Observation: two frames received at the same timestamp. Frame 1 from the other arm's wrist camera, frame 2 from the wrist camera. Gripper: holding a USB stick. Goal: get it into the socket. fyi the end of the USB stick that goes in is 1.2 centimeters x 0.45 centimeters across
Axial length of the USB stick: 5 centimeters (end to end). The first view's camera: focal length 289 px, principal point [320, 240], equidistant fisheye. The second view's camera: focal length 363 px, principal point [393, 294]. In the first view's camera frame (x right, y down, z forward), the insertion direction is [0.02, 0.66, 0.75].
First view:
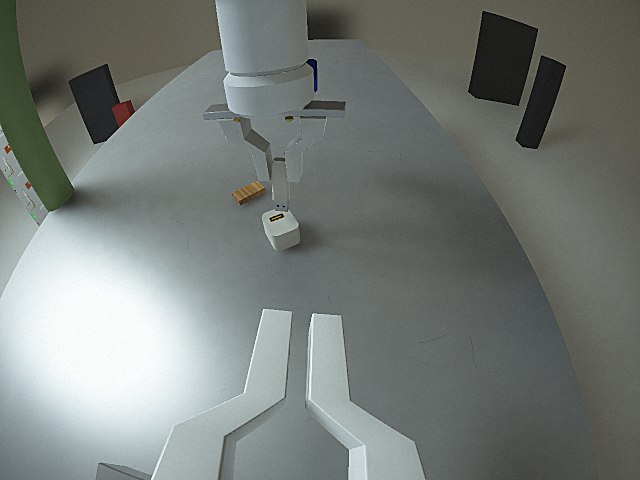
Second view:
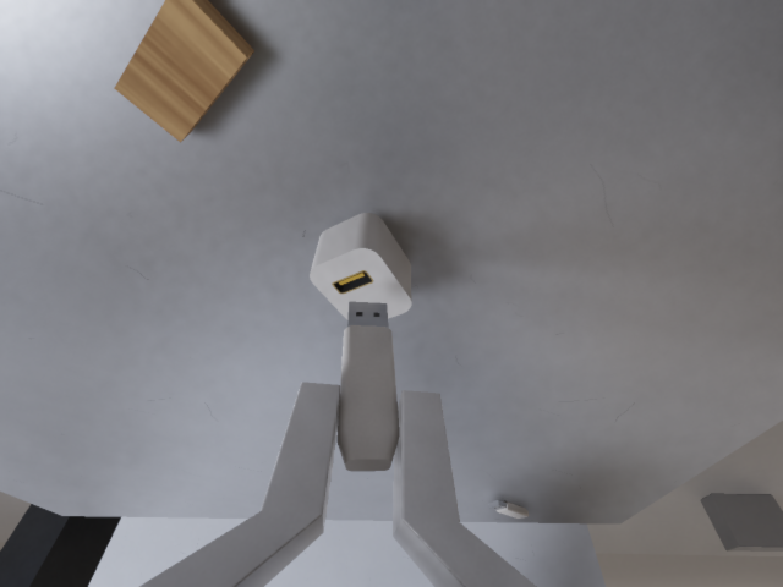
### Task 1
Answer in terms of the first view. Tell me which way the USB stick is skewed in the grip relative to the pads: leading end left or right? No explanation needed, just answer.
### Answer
Left

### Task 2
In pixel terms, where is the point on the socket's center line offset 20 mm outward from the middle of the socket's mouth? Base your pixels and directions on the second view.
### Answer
[345, 328]

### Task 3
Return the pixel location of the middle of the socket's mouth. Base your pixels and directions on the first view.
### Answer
[276, 217]

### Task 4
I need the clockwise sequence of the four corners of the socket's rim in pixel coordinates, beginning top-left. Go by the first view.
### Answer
[269, 218], [282, 213], [284, 216], [271, 221]

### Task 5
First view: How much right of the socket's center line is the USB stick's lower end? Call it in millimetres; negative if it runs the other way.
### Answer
5

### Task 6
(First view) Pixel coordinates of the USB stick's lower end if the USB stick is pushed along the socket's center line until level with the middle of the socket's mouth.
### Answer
[282, 218]

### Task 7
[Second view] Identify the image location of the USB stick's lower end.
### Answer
[367, 307]

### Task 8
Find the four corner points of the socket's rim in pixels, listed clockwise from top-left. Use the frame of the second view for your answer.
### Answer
[332, 283], [364, 270], [372, 281], [341, 293]

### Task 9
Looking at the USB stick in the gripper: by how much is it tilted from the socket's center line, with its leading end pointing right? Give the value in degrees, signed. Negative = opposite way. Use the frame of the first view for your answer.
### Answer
-5

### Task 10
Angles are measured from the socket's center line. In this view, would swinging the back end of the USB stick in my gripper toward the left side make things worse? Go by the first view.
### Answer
No

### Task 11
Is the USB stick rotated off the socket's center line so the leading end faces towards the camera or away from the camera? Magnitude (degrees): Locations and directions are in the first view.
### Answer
Towards, 3 degrees

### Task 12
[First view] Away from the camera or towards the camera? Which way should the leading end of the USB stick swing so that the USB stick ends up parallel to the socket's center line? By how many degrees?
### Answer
Away, 3 degrees

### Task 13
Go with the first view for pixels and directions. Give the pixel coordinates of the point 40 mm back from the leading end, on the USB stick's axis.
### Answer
[280, 170]

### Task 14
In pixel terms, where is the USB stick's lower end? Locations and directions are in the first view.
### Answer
[281, 209]

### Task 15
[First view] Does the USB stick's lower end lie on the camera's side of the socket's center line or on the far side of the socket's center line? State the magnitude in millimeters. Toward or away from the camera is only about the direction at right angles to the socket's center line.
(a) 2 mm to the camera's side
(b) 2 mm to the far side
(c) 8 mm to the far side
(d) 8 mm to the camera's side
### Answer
a

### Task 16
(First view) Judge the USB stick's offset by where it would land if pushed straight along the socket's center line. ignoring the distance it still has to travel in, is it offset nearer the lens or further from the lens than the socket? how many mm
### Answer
nearer the lens, 2 mm

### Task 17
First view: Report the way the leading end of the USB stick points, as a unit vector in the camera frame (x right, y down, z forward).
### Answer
[-0.06, 0.71, 0.70]

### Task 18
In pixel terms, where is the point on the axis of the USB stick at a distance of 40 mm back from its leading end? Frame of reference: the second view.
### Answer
[368, 422]

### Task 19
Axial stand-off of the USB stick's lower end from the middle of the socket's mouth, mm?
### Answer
10 mm

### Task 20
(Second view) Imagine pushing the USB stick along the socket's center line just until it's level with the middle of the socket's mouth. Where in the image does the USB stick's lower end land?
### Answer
[369, 285]

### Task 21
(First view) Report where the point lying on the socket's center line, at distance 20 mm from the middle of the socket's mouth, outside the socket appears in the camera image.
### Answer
[273, 200]

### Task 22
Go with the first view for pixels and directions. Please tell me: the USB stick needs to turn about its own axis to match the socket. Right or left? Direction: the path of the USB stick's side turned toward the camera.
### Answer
Right

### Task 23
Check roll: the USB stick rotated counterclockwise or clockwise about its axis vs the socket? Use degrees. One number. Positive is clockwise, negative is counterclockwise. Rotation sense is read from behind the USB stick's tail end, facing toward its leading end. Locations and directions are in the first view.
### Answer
35

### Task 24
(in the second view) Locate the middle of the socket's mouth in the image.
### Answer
[352, 282]

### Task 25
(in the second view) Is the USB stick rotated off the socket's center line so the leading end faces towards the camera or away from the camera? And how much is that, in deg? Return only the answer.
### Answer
Away, 5 degrees

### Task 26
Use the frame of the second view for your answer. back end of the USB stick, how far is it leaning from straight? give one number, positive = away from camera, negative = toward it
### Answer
-5°
